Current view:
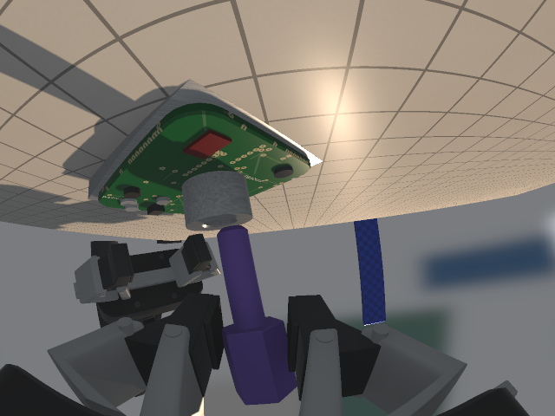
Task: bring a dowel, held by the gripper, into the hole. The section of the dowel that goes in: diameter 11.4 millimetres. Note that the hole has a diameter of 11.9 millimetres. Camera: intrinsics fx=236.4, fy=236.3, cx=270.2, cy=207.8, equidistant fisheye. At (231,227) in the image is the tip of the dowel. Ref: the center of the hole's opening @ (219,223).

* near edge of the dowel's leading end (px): (231,225)
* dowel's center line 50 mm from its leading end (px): (258,360)
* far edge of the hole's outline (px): (220,226)
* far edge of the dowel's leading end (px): (231,229)
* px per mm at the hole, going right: 2.7
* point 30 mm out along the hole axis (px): (234,305)
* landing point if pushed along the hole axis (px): (230,221)
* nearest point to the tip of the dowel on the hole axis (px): (220,229)

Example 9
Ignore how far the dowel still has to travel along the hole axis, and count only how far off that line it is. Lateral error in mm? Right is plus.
4.0 mm

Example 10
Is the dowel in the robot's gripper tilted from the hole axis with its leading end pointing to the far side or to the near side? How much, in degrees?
far side, 0.3°
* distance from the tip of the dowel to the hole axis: 4.0 mm
